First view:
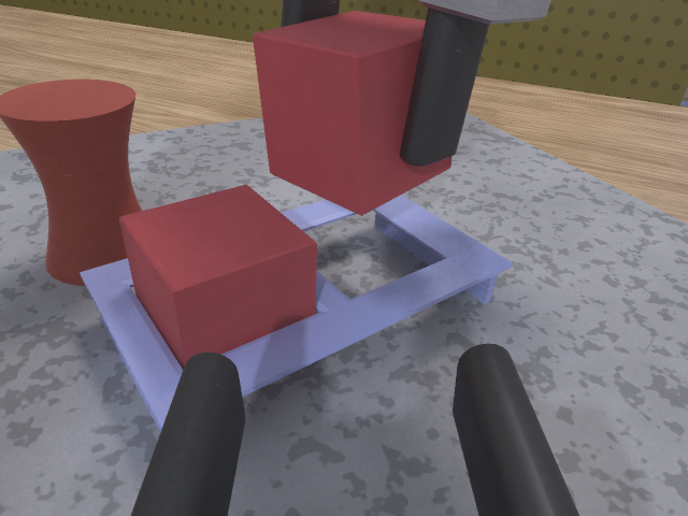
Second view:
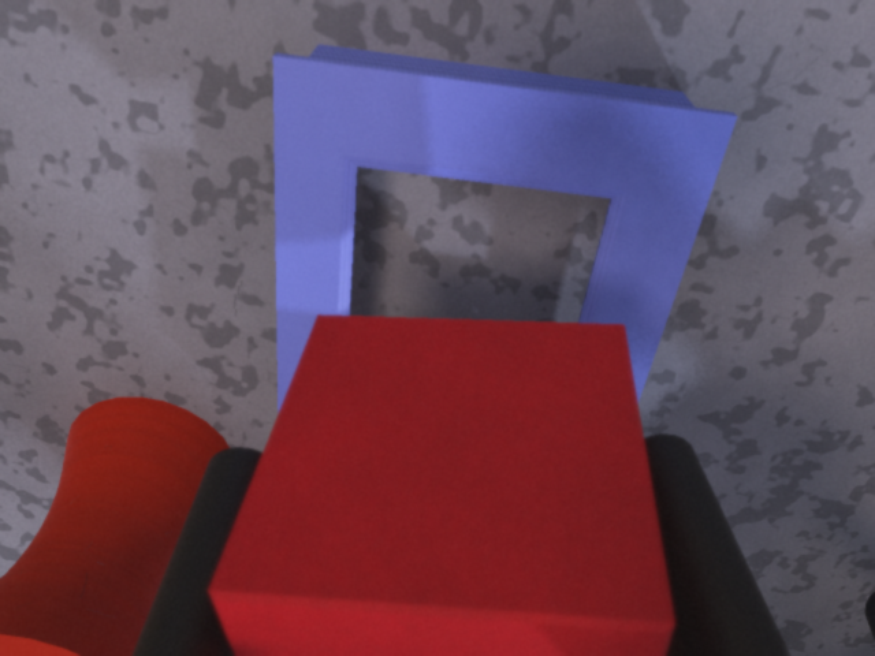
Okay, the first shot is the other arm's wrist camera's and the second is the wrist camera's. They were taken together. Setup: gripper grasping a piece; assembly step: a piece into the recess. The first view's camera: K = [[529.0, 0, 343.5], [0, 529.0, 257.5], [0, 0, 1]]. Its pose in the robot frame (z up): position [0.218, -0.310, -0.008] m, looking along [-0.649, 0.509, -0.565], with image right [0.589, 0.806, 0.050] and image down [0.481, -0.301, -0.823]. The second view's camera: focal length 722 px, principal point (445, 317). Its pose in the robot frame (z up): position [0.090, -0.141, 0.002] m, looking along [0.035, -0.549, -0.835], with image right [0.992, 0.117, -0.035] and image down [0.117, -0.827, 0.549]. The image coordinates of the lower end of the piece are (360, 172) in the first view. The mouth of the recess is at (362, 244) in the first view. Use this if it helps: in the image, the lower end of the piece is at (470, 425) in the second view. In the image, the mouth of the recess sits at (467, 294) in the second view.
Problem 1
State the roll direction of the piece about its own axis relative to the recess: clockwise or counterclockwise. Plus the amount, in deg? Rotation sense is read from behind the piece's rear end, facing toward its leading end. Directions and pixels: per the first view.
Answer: Counterclockwise, 8.3°

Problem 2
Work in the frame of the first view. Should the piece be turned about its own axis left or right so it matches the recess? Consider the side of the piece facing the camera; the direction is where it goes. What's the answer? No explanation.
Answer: Left

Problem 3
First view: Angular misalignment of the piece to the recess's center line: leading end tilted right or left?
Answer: Right

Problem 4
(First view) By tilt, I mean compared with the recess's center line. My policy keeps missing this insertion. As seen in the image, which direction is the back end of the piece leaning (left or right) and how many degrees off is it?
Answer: Left, 5.0 degrees

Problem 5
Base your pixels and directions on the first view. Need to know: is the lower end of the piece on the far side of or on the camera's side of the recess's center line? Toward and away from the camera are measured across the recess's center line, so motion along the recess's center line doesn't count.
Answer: Camera's side

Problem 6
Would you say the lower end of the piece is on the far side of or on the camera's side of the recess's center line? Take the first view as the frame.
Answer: Camera's side
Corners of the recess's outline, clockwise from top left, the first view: (279, 234), (371, 204), (447, 255), (350, 297)
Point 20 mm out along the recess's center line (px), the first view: (366, 194)
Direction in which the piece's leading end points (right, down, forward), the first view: [0.04, 0.82, 0.57]
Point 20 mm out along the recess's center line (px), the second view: (466, 361)
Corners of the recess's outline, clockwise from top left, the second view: (355, 168), (613, 201), (560, 398), (345, 373)
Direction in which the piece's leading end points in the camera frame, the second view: [0.09, -0.60, 0.79]
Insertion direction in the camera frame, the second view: [0.04, -0.55, 0.83]
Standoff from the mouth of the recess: 30 mm
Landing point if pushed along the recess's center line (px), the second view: (471, 316)
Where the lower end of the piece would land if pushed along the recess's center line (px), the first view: (354, 250)

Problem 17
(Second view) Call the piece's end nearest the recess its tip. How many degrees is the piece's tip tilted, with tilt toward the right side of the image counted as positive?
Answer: 3.4°

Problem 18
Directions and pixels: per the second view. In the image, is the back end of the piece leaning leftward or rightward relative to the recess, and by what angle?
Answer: Leftward, 3.4°

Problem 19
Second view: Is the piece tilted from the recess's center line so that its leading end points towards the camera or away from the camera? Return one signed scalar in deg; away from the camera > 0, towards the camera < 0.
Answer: -3.6

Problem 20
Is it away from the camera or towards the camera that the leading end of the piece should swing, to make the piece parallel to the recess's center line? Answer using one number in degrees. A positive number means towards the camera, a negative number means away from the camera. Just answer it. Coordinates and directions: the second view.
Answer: -3.6
